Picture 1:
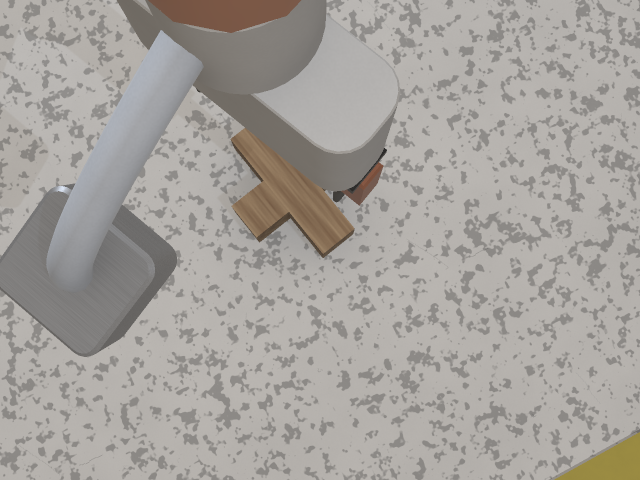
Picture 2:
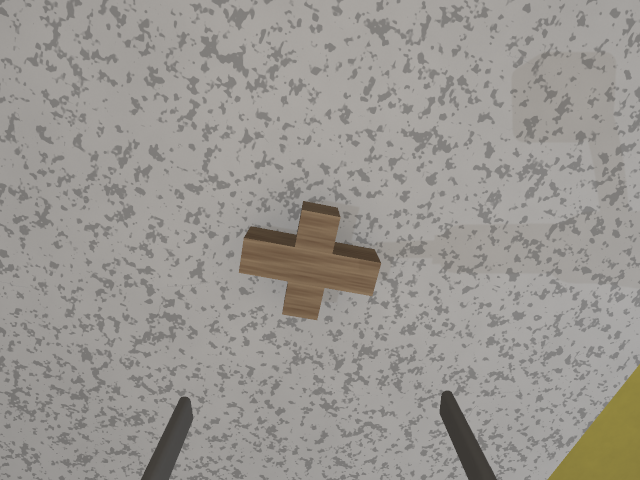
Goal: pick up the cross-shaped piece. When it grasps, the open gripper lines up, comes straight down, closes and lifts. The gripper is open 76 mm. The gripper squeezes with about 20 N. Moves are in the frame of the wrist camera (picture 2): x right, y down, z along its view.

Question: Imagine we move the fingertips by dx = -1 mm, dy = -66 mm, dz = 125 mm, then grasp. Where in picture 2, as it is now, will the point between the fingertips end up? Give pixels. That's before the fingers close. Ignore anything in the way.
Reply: [316, 216]

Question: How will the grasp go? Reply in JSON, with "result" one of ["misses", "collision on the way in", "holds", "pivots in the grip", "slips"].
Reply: {"result": "holds"}
